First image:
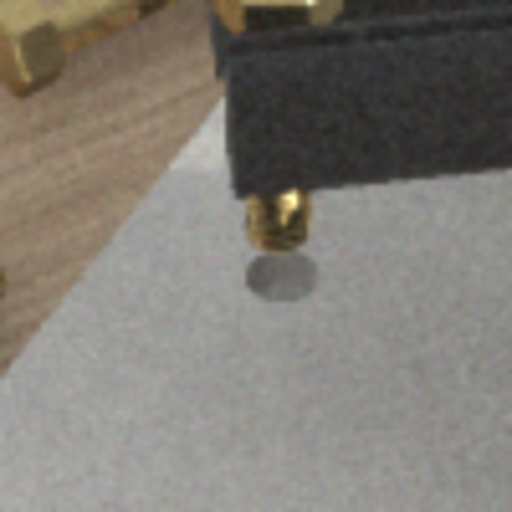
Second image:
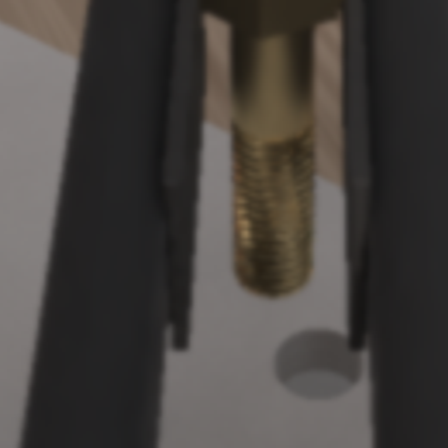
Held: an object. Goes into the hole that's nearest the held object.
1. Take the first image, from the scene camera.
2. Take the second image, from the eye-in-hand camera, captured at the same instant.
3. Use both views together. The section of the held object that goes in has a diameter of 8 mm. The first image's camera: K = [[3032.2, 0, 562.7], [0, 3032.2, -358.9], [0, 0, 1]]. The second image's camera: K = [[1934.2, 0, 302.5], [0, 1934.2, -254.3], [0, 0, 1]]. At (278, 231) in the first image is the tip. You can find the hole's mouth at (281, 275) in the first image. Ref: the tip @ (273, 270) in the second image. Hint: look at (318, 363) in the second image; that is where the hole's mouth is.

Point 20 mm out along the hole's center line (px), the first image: (280, 156)
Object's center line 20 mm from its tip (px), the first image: (277, 106)
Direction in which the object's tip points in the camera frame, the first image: [-0.05, 0.83, 0.55]
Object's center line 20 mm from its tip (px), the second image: (272, 114)
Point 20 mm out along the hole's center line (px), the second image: (319, 216)
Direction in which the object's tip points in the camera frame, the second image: [-0.01, 0.85, 0.52]
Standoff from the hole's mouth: 12 mm
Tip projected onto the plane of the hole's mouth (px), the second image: (274, 356)
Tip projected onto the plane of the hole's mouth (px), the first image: (278, 303)
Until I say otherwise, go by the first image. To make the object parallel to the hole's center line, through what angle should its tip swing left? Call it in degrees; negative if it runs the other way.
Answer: 0
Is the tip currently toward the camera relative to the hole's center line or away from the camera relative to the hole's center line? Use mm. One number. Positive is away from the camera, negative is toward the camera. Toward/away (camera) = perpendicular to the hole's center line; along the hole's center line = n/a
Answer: -4
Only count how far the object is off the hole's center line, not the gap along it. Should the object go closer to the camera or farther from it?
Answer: Farther
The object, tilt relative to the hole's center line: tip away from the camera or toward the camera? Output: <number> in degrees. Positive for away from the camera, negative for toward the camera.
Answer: 0
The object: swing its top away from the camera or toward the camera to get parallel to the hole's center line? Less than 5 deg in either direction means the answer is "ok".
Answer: ok
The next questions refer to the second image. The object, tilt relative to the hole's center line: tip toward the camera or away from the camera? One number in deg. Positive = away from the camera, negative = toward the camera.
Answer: 1
